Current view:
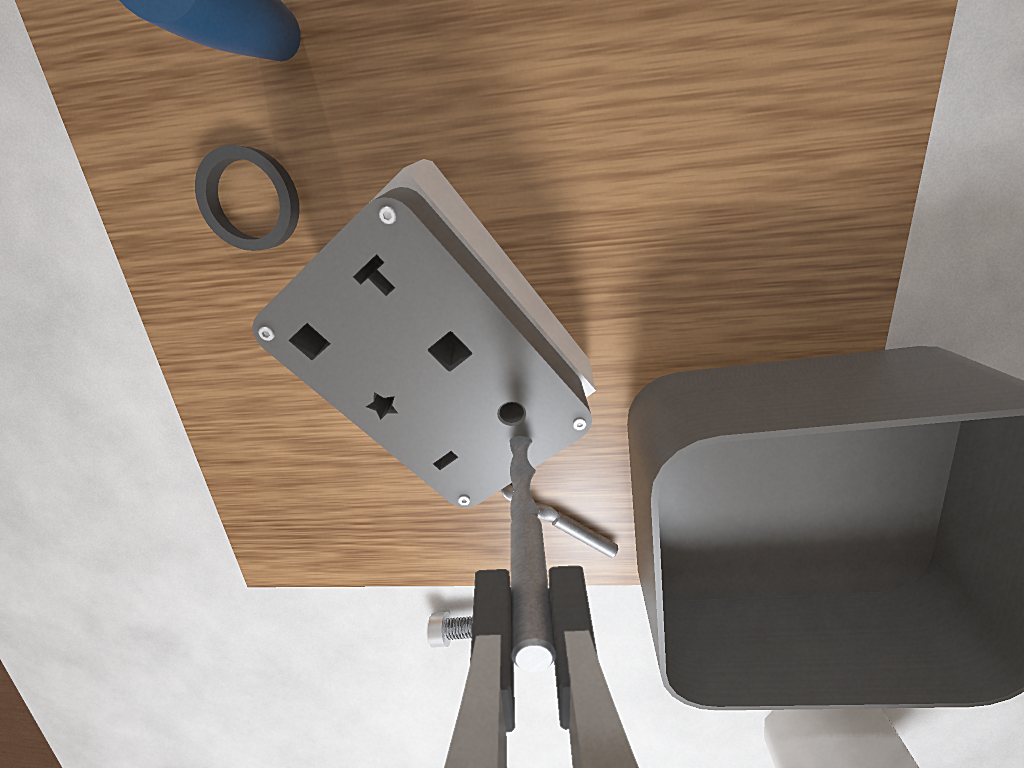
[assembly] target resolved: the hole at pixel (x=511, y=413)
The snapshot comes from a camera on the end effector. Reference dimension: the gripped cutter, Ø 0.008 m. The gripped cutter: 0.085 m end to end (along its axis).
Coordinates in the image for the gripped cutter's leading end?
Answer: (521, 440)
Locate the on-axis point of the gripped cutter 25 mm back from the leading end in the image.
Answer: (523, 479)
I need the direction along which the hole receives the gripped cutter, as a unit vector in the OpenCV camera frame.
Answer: [-0.01, -0.49, 0.87]
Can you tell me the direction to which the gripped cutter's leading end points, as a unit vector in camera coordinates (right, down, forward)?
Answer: [-0.01, -0.34, 0.94]
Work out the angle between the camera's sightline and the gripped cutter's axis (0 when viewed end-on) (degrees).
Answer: 27
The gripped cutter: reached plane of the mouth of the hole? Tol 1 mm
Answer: Yes
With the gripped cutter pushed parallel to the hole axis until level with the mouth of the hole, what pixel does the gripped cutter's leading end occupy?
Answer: (521, 439)
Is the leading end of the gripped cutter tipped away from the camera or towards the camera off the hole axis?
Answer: Away
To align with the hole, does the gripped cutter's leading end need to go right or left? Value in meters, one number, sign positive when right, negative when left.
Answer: -0.003
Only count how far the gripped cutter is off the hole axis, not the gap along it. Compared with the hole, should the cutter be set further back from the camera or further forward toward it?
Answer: Further forward
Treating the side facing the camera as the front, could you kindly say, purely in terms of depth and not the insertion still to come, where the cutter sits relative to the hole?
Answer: Behind it
